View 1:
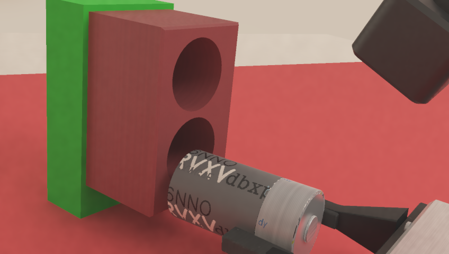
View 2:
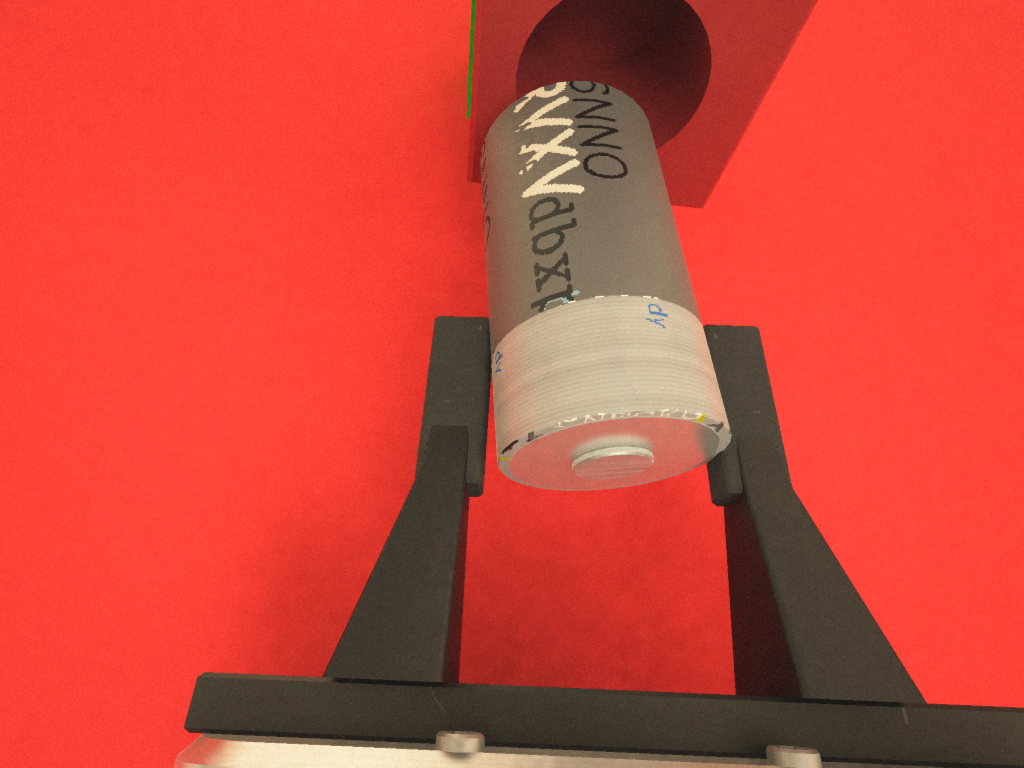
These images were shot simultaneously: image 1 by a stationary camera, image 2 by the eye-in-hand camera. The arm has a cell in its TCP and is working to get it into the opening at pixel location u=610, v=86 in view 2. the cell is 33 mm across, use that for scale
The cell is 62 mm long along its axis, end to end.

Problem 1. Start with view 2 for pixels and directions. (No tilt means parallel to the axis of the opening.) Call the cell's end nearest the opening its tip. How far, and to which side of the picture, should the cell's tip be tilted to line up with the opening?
5.7° to the right
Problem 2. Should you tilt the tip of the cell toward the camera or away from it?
away
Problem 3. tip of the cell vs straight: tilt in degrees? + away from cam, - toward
-2.3°
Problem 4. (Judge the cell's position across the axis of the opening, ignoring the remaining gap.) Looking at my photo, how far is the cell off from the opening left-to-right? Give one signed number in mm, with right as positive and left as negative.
-8.9 mm
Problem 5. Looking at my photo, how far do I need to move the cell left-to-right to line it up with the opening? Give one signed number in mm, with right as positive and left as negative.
+8.9 mm
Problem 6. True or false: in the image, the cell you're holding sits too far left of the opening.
True
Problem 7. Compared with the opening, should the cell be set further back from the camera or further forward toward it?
Further forward
